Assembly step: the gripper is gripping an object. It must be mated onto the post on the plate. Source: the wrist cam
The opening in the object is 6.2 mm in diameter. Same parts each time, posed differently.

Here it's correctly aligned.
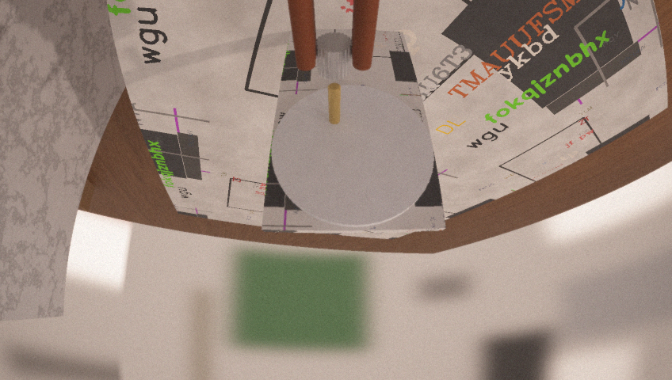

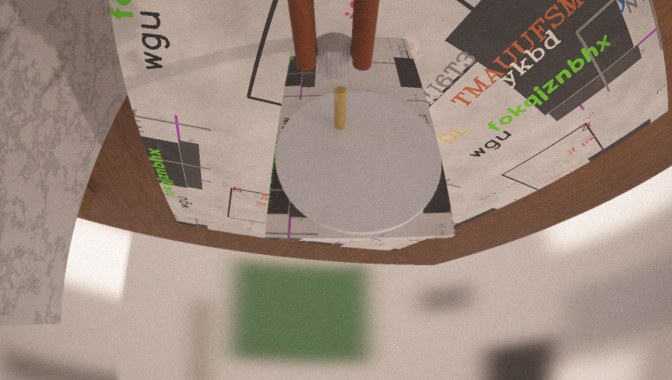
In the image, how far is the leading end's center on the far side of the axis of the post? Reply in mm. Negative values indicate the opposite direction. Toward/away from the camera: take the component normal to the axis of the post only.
2.6
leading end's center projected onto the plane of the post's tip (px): [334, 85]
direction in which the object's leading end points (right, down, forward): [0.01, 0.40, 0.92]

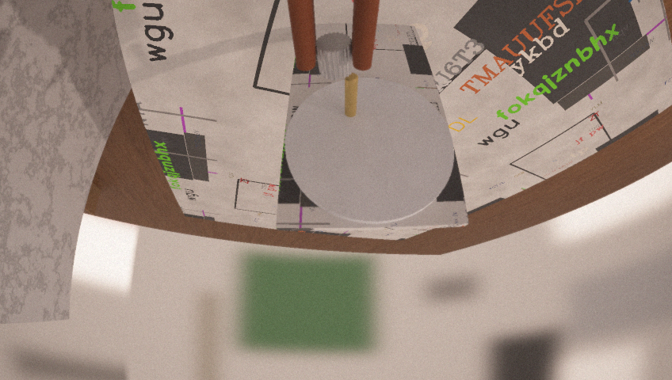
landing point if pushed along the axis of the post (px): [336, 76]
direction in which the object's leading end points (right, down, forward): [0.09, 0.42, 0.90]

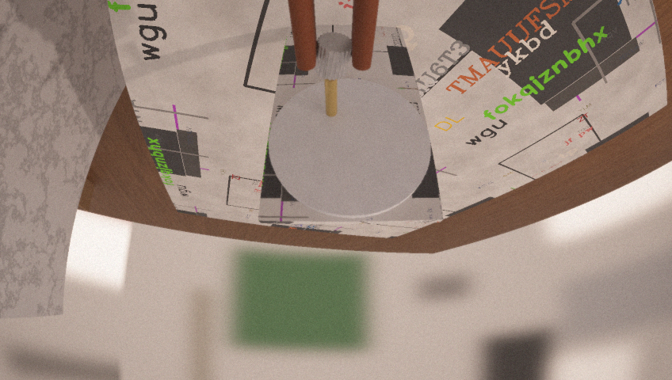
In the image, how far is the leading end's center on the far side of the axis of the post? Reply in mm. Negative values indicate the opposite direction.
-3.8
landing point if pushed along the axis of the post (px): [330, 83]
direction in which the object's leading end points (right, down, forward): [-0.15, 0.40, 0.91]

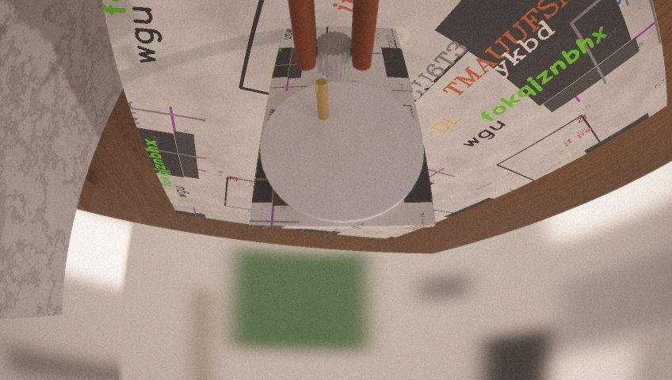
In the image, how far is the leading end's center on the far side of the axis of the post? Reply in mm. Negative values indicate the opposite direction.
-0.7
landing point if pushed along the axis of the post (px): [334, 82]
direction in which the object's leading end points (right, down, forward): [0.00, 0.27, 0.96]

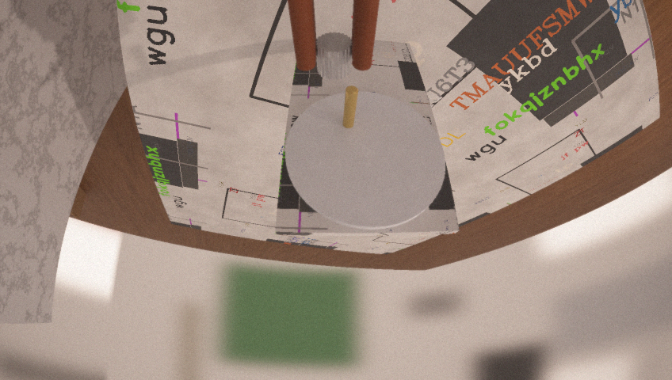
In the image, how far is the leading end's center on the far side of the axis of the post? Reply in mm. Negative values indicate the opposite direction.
-1.6
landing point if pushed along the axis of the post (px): [333, 89]
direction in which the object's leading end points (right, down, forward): [0.01, 0.40, 0.92]
